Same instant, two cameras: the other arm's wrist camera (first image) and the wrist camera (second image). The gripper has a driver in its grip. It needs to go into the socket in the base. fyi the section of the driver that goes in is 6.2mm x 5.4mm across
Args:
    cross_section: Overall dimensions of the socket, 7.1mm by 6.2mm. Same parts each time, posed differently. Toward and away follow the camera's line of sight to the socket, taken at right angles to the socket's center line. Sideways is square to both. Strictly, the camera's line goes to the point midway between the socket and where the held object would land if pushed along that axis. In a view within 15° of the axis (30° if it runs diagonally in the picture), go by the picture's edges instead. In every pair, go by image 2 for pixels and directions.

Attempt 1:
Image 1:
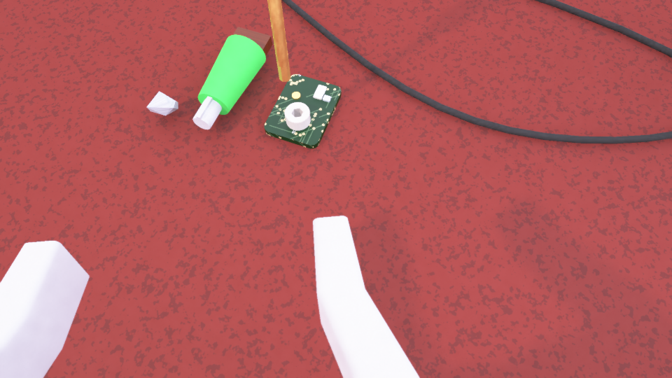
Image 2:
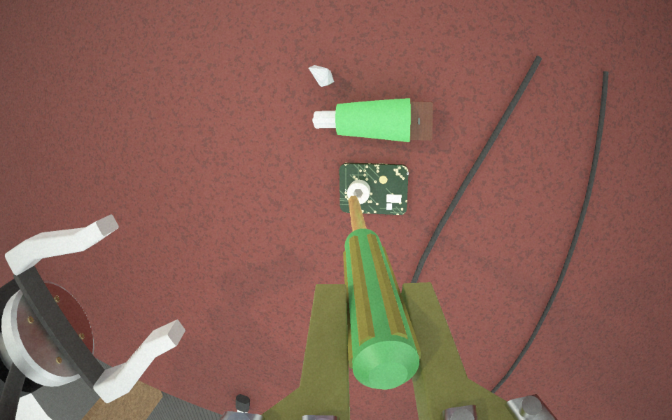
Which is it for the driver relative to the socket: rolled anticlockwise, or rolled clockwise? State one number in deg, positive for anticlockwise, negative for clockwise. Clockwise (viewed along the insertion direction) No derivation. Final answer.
-1

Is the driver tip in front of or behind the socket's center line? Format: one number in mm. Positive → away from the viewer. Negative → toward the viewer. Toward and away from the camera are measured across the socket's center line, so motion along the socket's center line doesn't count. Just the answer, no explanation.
-4.5
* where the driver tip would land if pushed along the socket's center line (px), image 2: (358, 187)

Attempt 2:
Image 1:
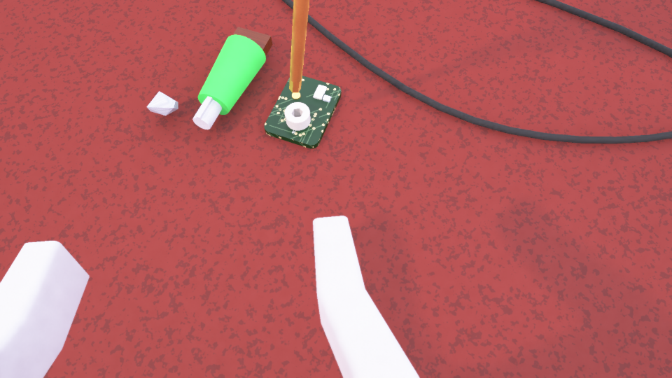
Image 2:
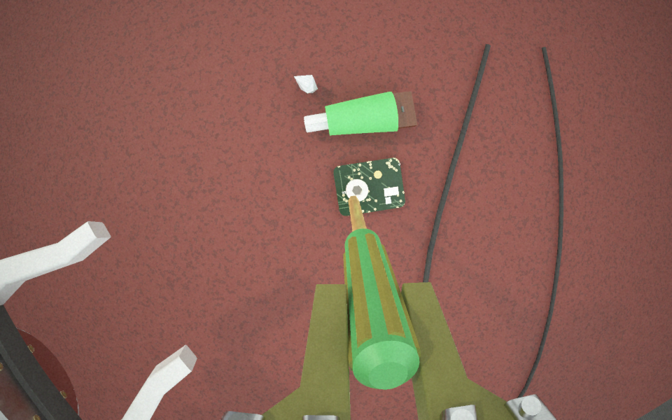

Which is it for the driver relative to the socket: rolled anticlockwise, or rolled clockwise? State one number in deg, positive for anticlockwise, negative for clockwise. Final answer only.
-4

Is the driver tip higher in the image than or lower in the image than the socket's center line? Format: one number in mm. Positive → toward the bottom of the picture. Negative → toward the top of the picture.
4.2
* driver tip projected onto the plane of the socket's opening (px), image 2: (351, 196)

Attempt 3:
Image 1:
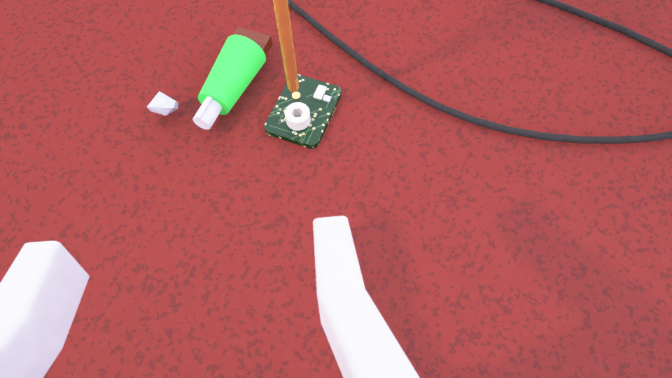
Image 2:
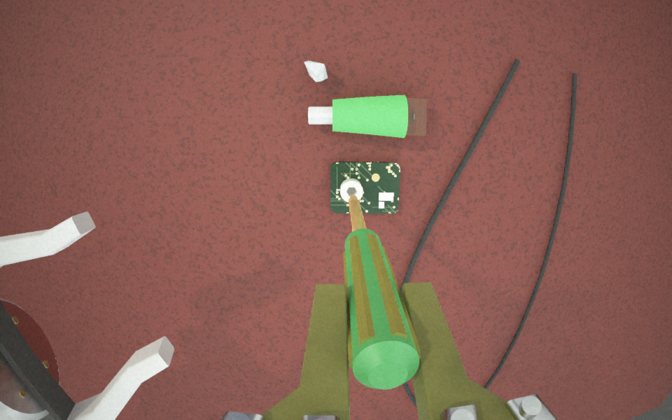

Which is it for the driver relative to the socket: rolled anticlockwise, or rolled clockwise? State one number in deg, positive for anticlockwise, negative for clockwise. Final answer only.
0

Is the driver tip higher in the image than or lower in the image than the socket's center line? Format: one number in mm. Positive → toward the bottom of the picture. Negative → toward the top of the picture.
0.0
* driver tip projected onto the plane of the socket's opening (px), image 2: (351, 191)

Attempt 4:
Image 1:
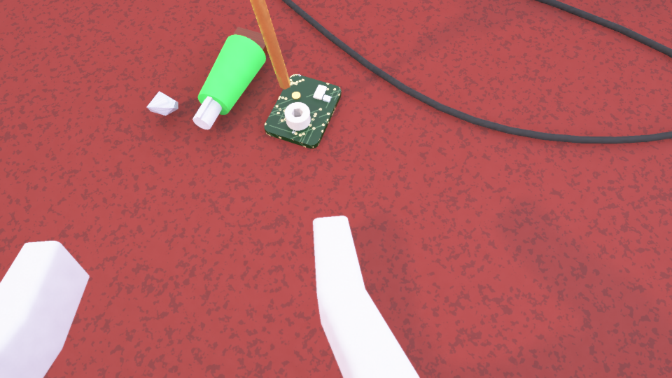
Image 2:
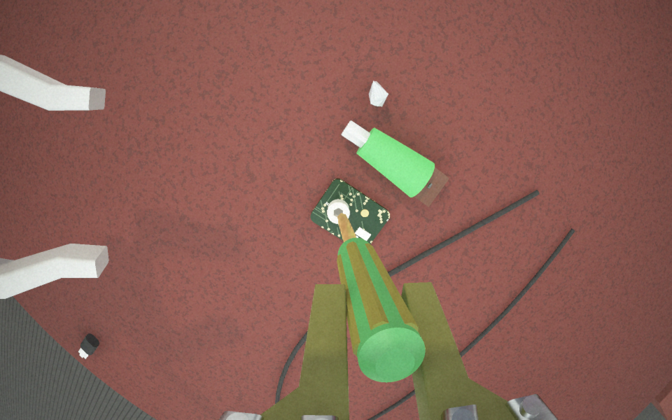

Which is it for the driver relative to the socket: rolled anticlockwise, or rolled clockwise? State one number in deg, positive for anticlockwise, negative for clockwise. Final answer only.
18

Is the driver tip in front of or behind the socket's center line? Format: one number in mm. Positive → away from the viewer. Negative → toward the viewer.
-3.9
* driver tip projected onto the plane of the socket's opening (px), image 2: (341, 207)

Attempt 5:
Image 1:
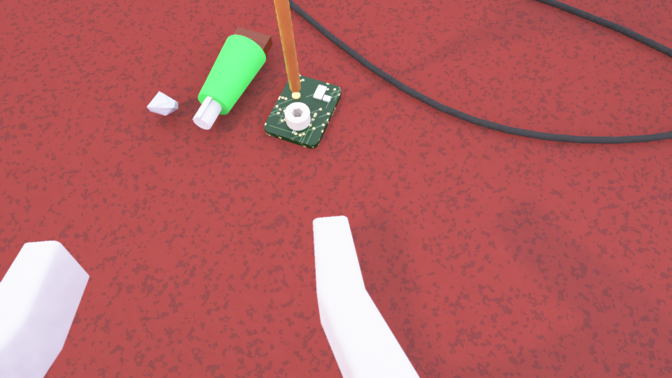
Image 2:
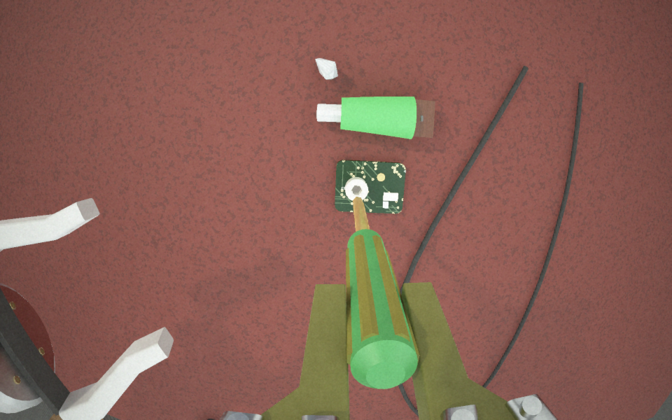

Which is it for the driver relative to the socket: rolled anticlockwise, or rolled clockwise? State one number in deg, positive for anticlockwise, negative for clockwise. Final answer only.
-7

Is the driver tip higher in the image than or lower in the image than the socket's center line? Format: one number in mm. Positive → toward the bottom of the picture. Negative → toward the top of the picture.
1.5
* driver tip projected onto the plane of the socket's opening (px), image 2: (355, 192)
